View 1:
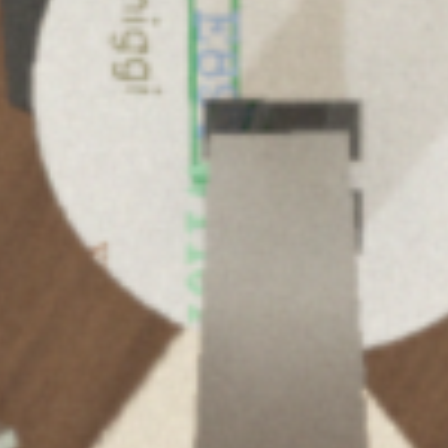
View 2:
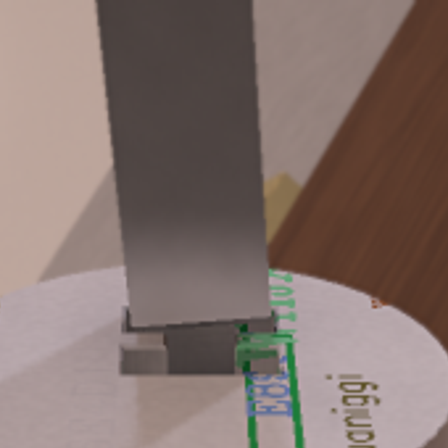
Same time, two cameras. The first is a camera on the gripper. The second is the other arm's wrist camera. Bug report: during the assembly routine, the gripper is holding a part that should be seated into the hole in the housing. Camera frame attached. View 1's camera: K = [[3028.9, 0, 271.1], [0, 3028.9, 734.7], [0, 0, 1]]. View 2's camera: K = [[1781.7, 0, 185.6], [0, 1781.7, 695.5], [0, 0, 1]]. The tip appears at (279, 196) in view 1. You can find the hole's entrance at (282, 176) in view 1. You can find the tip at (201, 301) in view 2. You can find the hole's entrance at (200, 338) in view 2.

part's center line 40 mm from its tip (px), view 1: (281, 432)
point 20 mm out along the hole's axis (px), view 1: (258, 280)
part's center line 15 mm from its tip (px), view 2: (183, 91)
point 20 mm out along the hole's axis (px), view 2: (202, 56)
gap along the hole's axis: 2.6 mm
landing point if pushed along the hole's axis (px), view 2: (201, 335)
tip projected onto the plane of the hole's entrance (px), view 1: (282, 183)
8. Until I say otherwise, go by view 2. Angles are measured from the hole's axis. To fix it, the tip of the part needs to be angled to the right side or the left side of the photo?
It needs to be angled to the left side.
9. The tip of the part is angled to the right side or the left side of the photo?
It is angled to the right side.
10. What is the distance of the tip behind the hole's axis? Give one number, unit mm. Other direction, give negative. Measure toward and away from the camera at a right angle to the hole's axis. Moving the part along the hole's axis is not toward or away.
0.5
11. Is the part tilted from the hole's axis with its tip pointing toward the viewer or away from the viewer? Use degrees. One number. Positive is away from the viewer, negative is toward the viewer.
0
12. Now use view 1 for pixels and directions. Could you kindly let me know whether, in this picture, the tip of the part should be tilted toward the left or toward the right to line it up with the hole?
The tip should be tilted toward the right.
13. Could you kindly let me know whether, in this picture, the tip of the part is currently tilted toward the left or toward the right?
The tip is tilted toward the left.
